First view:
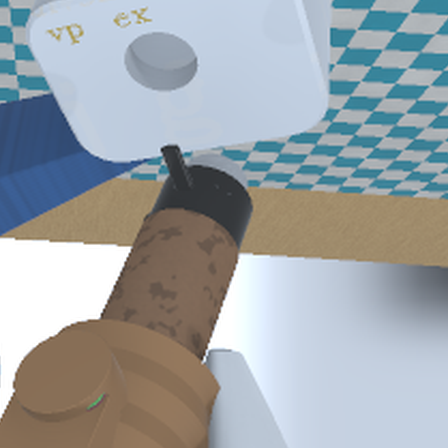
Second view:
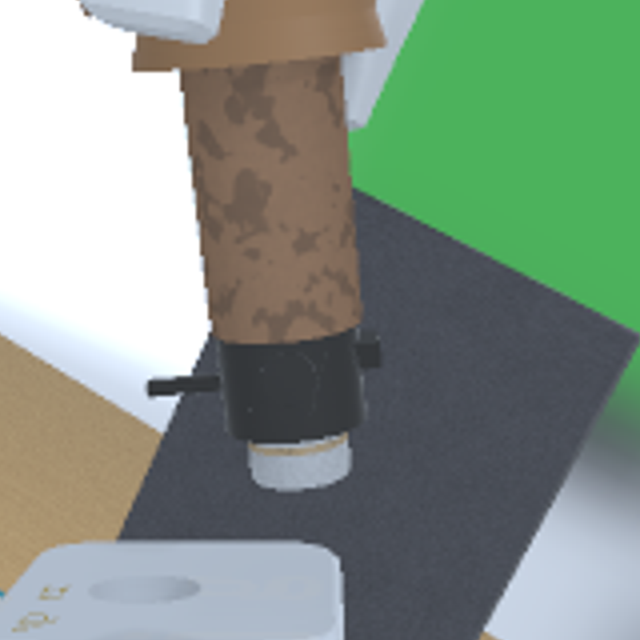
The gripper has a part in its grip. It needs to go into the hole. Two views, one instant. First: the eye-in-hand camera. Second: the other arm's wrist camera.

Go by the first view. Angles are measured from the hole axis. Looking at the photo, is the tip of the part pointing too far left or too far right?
It's pointing too far right.
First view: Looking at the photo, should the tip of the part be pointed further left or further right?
It should be pointed further left.
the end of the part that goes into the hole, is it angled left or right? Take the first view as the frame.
right
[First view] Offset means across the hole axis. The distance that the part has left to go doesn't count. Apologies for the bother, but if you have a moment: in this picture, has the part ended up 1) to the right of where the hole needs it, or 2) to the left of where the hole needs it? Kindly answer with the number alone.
1
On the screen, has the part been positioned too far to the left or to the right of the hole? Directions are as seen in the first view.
It has been positioned too far to the right.
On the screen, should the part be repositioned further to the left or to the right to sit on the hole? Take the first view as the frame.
It should be repositioned further to the left.
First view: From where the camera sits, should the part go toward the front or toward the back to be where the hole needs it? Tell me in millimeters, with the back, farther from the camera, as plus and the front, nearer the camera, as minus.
-12 mm
